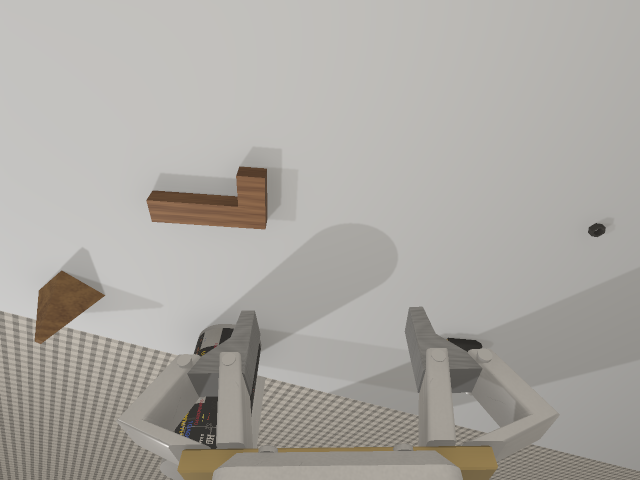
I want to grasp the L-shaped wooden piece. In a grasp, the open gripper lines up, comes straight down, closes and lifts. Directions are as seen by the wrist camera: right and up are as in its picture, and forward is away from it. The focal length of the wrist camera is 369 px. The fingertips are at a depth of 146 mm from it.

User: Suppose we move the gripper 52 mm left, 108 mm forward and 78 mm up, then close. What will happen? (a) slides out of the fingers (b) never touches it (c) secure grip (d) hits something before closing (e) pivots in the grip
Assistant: c

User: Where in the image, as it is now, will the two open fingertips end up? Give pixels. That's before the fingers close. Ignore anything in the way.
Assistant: (209, 174) and (294, 172)

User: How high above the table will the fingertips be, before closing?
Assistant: 5 mm

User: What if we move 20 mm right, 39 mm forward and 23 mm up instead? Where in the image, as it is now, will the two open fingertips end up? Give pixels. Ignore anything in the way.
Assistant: (311, 260) and (429, 257)

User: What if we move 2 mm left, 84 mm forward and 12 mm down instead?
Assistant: (277, 312) and (371, 310)

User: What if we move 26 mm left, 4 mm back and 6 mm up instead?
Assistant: (189, 309) and (342, 305)

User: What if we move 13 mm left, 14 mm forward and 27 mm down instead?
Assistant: (232, 378) and (368, 375)

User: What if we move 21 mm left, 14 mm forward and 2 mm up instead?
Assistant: (214, 310) and (349, 307)

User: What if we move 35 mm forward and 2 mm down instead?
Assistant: (269, 311) and (389, 308)

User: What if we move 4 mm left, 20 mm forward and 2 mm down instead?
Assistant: (257, 316) and (388, 314)

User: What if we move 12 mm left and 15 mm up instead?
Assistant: (227, 284) and (375, 281)
